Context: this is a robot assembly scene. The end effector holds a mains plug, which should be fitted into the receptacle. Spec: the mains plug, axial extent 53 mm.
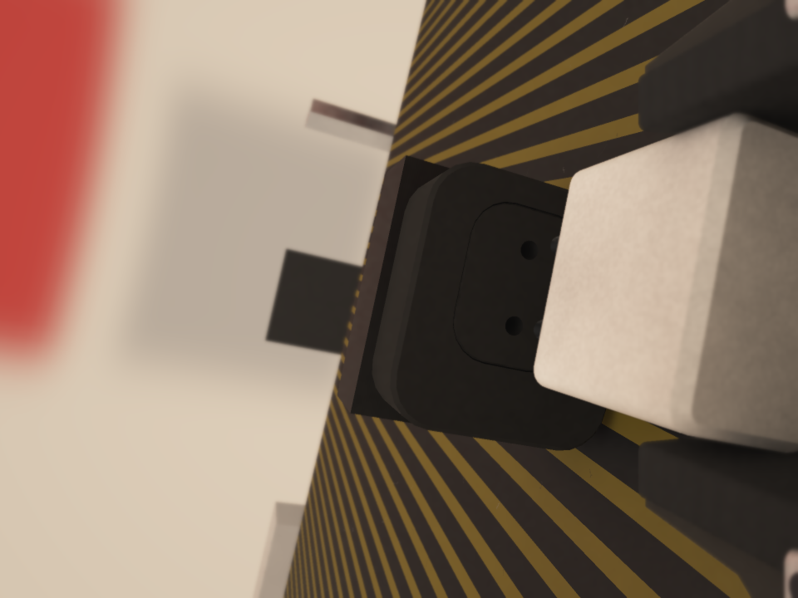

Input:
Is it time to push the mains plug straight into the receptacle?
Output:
Yes. It's lined up and straight, so guide it straight in.
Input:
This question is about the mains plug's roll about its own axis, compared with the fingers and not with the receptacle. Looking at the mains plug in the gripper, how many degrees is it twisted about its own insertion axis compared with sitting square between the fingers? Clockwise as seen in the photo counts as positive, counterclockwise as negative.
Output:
13°
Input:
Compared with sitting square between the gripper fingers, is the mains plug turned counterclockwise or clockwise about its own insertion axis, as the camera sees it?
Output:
Clockwise
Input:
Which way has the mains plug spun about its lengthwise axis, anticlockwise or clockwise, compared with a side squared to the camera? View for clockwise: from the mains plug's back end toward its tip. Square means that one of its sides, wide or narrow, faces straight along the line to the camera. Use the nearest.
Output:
Clockwise
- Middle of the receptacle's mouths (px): [521, 287]
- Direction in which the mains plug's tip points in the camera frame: [-0.26, -0.01, 0.97]
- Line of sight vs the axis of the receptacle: 28°
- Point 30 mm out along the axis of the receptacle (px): [599, 287]
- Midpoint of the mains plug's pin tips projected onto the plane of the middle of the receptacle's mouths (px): [522, 288]
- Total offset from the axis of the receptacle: 0.2 mm
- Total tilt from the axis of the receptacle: 0°
